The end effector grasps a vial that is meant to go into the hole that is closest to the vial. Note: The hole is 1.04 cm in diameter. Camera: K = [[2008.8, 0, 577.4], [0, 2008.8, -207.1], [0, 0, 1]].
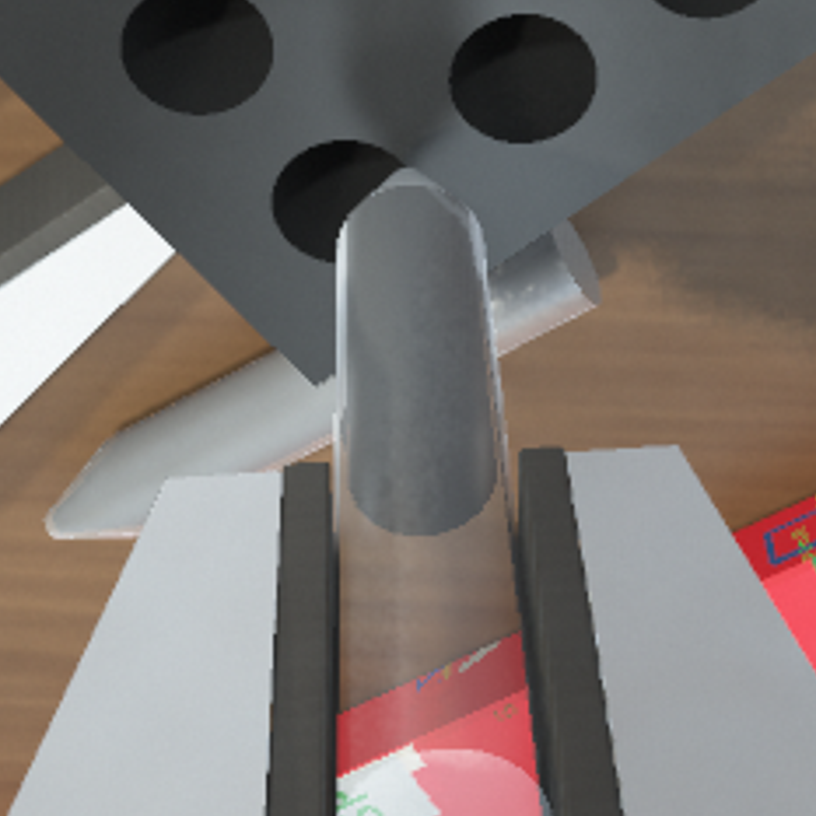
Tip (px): [407, 183]
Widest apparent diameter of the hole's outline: 147 px
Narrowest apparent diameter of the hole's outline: 123 px
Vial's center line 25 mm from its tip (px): [419, 400]
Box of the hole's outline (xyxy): [271, 139, 418, 264]
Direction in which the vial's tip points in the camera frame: [-0.11, -0.32, 0.94]
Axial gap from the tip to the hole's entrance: 2.1 mm
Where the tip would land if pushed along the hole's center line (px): [407, 166]
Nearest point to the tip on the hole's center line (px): [344, 219]
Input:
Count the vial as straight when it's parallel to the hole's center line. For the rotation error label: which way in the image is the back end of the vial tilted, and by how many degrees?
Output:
Right, 1.9°
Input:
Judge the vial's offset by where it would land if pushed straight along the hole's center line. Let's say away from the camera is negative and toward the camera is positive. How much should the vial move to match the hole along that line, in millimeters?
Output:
-3.1 mm
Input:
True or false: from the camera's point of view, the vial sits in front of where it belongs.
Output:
True
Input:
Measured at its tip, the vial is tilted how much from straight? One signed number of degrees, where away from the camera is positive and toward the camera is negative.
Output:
+3.2°
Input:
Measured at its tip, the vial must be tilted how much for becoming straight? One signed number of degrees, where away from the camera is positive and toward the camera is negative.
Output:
-3.2°
